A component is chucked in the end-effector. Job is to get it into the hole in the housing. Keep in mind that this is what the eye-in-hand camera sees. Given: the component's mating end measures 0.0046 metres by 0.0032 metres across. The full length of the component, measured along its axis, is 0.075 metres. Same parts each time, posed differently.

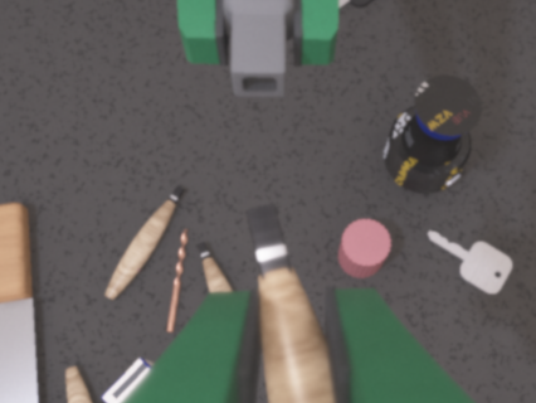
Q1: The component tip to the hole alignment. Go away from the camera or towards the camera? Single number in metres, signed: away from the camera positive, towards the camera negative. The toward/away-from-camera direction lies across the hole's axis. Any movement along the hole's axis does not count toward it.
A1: -0.0015

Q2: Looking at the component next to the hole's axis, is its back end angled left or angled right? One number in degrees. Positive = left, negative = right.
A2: -14

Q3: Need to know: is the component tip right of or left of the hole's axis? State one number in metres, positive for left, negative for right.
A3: -0.0001

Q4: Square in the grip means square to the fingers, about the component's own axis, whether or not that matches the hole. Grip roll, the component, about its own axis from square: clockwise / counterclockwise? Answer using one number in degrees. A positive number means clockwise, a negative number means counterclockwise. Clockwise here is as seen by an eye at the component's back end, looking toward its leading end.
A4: +1

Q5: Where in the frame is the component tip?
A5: [260, 208]

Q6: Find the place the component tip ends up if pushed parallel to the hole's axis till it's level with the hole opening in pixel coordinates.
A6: [260, 90]

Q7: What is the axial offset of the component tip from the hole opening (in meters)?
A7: 0.0215 m

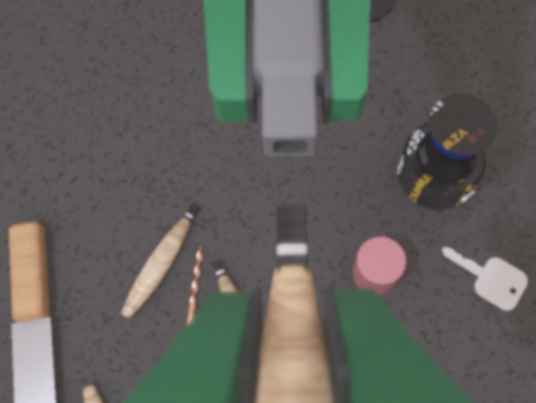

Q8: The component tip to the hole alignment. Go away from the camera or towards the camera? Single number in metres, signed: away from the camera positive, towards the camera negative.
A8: 0.0000

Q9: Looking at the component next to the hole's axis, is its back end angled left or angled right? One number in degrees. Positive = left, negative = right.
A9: 0

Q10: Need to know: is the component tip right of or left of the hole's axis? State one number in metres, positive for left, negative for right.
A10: 0.0000

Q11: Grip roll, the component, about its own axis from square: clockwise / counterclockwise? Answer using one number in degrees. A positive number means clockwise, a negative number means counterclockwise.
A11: 0

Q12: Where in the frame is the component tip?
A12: [291, 208]

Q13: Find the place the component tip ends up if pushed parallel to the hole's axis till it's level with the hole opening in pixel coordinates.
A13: [290, 146]

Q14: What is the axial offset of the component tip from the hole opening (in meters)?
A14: 0.0111 m

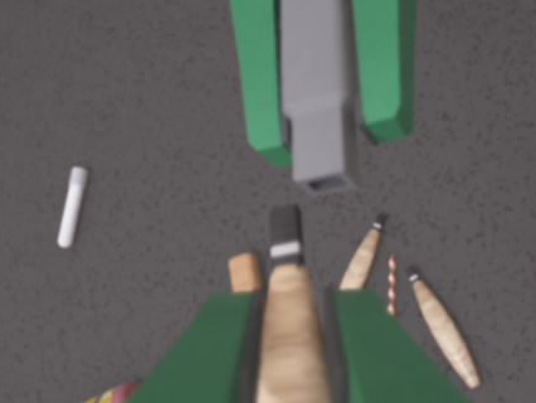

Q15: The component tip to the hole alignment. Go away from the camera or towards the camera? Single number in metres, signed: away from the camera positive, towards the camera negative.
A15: -0.0029

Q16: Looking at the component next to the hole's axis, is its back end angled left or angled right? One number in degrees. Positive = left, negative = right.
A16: -2

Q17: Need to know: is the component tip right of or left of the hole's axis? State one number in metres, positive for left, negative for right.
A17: +0.0067

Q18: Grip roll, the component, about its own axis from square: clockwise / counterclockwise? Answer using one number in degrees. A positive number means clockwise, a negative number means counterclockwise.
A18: -20

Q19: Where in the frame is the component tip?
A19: [285, 210]

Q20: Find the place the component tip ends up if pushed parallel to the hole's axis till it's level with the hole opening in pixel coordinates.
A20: [285, 193]

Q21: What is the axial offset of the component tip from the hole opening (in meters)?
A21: 0.0031 m

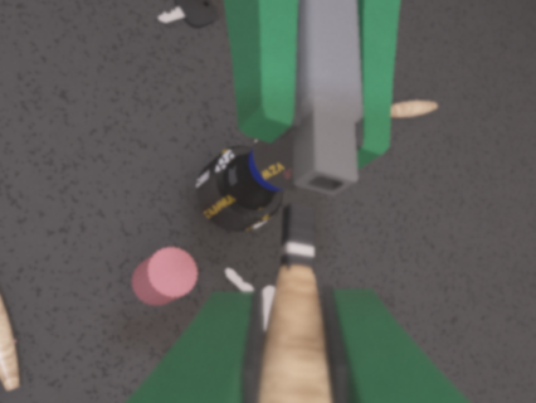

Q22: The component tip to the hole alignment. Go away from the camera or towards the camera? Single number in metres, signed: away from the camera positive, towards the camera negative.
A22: +0.0037

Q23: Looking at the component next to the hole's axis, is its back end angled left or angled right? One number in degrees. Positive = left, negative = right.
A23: +2

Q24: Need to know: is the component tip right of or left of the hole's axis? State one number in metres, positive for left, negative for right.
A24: +0.0045

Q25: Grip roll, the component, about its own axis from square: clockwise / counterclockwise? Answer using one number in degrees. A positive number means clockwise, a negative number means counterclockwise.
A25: +26

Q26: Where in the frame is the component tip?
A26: [298, 208]

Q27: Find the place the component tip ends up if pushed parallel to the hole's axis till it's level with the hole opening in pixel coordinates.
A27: [298, 174]

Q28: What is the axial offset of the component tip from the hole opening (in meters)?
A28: 0.0061 m
